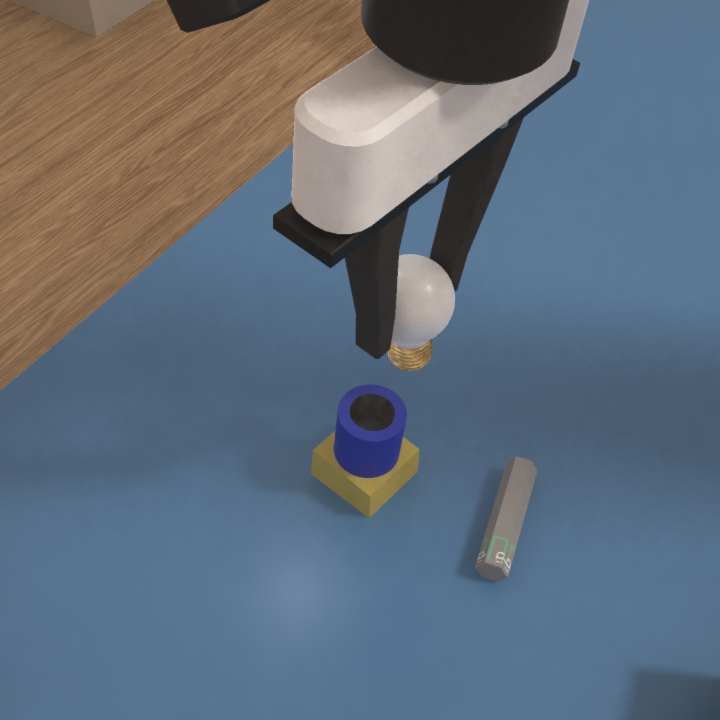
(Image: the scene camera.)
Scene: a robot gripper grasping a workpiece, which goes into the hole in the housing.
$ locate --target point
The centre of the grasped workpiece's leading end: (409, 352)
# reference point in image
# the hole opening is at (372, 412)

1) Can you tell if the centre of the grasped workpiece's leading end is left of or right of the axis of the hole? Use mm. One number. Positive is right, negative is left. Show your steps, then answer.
Leading end at (409, 352), hole at (372, 412)
Gap along the axis ≈ 22.3 mm
Pushed straight in, it lands at (403, 387)
Its miss has a component of 26.3 px right
Scale that way ≈ 2.56 px/mm
Offset = 26.3 / 2.56 = 10.3 mm
Final answer: +10.3
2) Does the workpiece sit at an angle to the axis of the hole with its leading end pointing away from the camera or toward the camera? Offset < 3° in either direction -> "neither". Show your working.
If it were straight, the workpiece would be seen about 39° from end-on
It's seen about 31° from end-on
Its back end leans 39 - 31 = 8° toward the camera, so its leading end points away from the camera
Final answer: Away
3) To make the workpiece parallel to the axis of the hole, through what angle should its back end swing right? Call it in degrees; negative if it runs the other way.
+6
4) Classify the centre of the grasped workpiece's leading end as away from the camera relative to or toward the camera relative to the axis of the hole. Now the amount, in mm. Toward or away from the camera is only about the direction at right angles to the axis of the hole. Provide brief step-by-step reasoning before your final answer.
Leading end at (409, 352), hole at (372, 412)
Gap along the axis ≈ 22.3 mm
Pushed straight in, it lands at (403, 387)
Its miss has a component of 29.3 px away from the camera
Scale that way ≈ 2.07 px/mm
Offset = 29.3 / 2.07 = 14.2 mm
Final answer: Away, 14.2 mm
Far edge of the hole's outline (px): (375, 394)
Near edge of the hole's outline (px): (369, 430)
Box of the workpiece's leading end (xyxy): [389, 335, 430, 370]
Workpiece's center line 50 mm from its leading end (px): (409, 276)
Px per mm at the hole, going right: 2.6
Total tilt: 11°
